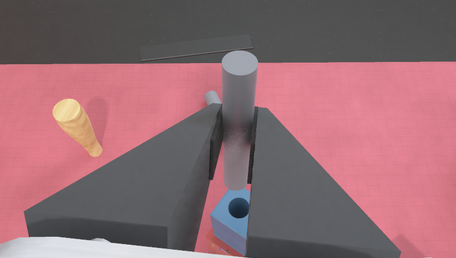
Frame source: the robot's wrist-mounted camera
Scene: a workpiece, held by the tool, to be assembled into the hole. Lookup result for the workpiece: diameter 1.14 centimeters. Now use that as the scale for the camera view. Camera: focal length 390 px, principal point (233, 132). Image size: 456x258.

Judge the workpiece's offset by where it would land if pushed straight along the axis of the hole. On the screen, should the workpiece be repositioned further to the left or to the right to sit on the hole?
It should be repositioned further to the right.
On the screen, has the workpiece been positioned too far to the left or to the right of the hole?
It has been positioned too far to the left.
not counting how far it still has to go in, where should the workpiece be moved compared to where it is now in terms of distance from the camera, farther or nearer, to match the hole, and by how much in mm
nearer, 2.1 mm
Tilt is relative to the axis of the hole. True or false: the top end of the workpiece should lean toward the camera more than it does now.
True
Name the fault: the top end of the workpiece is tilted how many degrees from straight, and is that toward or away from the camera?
9 degrees away from the camera
